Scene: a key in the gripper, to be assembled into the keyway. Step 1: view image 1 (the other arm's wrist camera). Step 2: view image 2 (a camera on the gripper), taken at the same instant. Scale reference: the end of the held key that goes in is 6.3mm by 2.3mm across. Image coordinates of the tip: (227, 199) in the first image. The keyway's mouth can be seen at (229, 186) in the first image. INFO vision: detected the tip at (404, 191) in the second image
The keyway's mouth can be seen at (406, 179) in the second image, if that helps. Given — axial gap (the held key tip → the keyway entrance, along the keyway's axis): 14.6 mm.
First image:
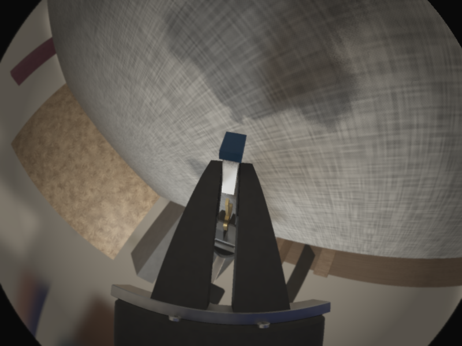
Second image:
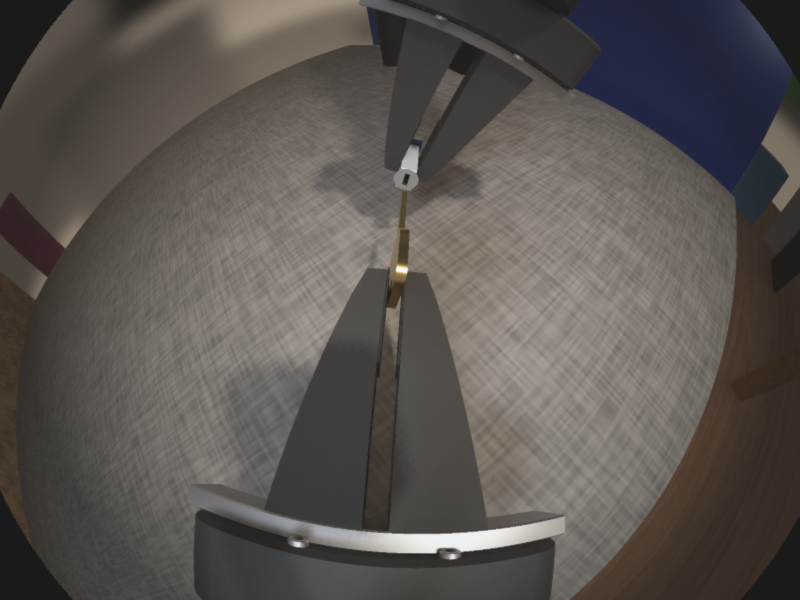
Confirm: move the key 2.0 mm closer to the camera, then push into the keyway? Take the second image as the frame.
Not yet. That move goes the wrong way. Tilt the key's rear end 6.2° closer to the camera, pivoting on its tip. Turn it 2.3° clockwise, as seen from its rear end. Shift the key 2.0 mm farther from the camera. Then slide it straight in.
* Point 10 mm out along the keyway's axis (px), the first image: (228, 194)
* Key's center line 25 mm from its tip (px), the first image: (227, 210)
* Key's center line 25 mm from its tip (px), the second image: (400, 231)
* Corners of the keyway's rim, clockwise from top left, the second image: (405, 173), (410, 174), (406, 185), (401, 184)
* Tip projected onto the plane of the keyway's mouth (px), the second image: (406, 176)
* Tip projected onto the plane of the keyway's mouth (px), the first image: (228, 188)

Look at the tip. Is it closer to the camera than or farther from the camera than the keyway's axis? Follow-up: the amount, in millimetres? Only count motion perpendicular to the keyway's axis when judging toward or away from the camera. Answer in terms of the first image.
1.9 mm closer

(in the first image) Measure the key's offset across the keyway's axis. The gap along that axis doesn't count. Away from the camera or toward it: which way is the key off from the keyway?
toward

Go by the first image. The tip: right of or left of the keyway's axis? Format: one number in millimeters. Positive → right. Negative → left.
-0.6
